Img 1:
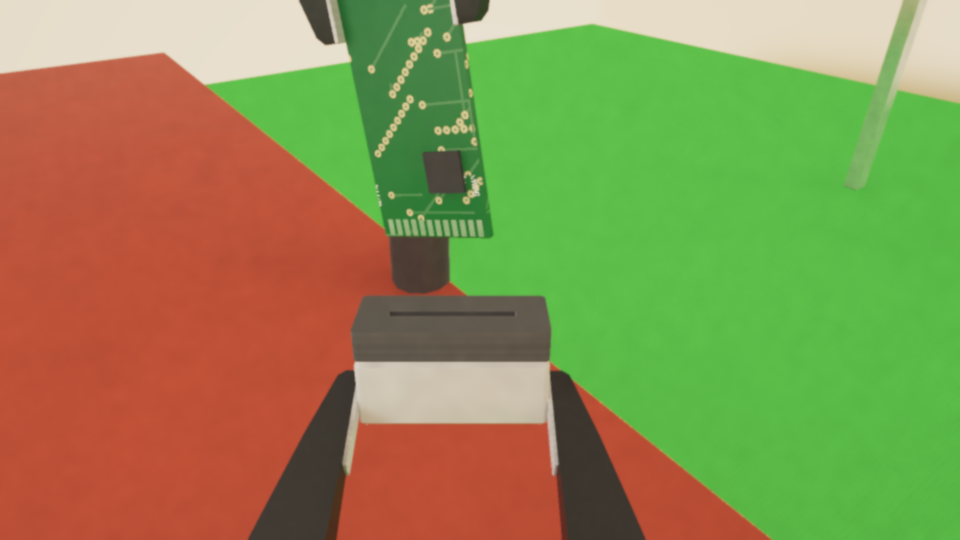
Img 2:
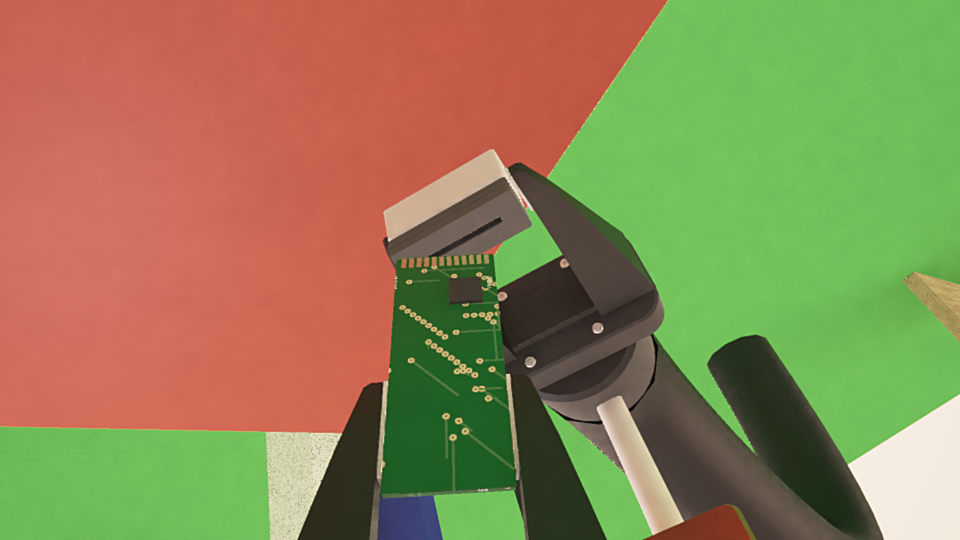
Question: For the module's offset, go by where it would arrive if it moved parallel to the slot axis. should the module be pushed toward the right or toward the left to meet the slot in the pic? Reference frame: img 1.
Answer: toward the right
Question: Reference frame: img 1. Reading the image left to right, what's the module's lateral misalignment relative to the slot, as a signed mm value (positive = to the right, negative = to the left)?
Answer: -3 mm
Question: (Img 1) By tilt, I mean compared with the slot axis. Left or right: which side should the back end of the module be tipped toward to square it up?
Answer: Right
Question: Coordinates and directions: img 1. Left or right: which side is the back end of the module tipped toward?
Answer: Left
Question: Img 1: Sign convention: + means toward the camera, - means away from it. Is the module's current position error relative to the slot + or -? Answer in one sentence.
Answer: The error is -.
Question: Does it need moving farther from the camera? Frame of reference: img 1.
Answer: No.
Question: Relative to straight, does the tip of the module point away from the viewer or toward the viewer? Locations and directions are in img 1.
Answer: toward
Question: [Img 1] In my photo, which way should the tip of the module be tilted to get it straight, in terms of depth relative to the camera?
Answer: Away from the camera
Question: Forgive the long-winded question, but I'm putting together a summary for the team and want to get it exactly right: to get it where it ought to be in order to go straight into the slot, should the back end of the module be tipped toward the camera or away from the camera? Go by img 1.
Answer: Toward
